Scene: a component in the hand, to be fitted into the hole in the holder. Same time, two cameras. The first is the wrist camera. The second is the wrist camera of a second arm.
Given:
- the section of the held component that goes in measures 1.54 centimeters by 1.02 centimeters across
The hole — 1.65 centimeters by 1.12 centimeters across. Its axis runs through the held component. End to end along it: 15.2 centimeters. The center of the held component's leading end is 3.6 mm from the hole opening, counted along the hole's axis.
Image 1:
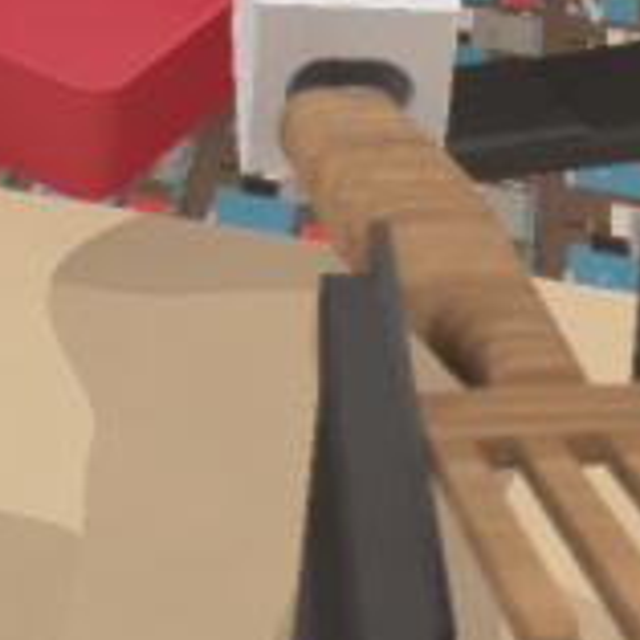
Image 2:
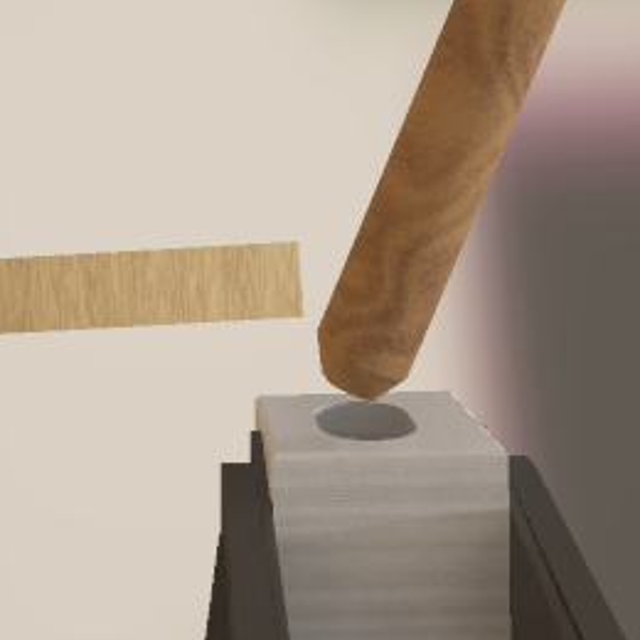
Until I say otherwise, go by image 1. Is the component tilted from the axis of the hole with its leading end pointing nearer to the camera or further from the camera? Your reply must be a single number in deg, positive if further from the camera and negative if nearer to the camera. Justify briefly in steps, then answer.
Leading end at (335, 123)
50 mm back along its center line: (397, 205)
If it were straight, that would be at (372, 395)
The difference has a component of 159.1 px nearer to the camera
At about 8.36 px/mm, that's 159.1 / 8.36 = 19.0 mm
Its back end leans asin(19.0 / 50) = 22° that way, so its leading end points further from the camera
Final answer: 22
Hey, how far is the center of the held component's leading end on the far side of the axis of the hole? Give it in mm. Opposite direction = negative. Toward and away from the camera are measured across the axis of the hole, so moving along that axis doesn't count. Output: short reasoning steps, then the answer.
Image 1: leading end at (335, 123), hole at (350, 98)
Image 2: leading end at (347, 385), hole at (363, 419)
Let g be the gap along the axis, d the offset away from image 1's camera, and s the offset to the right in image 1
s ≈ -2.2 mm
In image 1 it looks 2.8 mm out along the axis: 0.53 g + 0.85 d + 0.01 s = 2.8
In image 2 it looks 4.0 mm out along the axis: 0.96 g - 0.1 d - 0.25 s = 4.0
Solving: g = 3.7 mm, d = 1.0 mm
Final answer: 1.0
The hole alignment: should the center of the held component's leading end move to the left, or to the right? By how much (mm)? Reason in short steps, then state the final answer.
Leading end at (335, 123), hole at (350, 98)
Gap along the axis ≈ 3.6 mm
Pushed straight in, it lands at (333, 108)
Its miss has a component of 18.1 px to the left
Scale that way ≈ 8.05 px/mm
Offset = 18.1 / 8.05 = 2.2 mm
Final answer: Right, 2.2 mm
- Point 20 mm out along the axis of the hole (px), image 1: (364, 190)
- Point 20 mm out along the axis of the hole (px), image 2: (360, 250)
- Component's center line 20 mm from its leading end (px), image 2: (412, 230)
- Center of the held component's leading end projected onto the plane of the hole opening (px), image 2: (348, 415)
